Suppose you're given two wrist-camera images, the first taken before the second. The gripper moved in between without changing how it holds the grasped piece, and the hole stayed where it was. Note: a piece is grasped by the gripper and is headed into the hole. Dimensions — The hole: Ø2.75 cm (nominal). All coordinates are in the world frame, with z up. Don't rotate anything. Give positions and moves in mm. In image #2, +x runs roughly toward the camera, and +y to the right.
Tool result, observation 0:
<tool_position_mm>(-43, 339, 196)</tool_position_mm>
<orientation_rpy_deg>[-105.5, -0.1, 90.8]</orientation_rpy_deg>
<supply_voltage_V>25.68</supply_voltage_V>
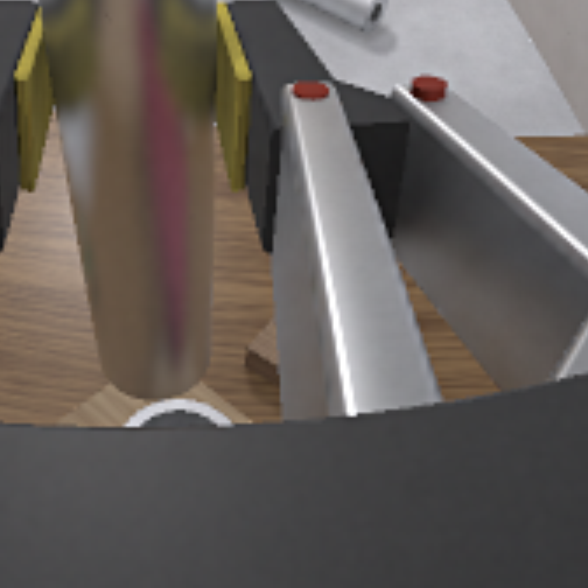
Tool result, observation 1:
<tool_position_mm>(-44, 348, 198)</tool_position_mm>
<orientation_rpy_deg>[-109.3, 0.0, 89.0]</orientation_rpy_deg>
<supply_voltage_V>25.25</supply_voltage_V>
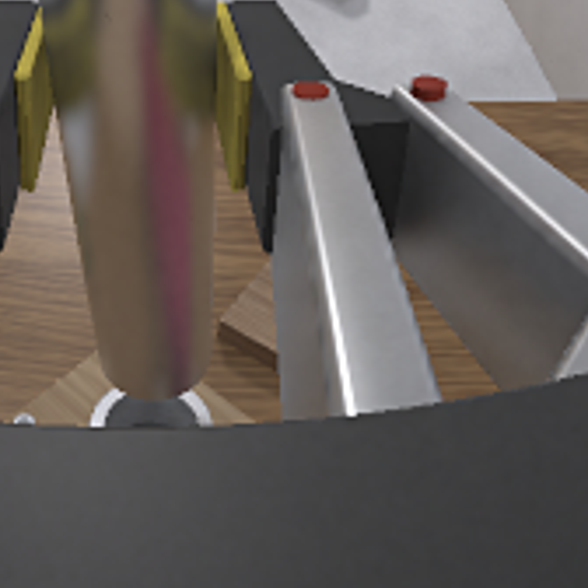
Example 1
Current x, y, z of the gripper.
(-44, 348, 198)

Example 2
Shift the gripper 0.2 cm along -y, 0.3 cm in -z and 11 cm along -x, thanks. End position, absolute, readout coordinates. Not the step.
(-154, 346, 195)

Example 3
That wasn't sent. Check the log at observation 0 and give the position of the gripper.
(-43, 339, 196)
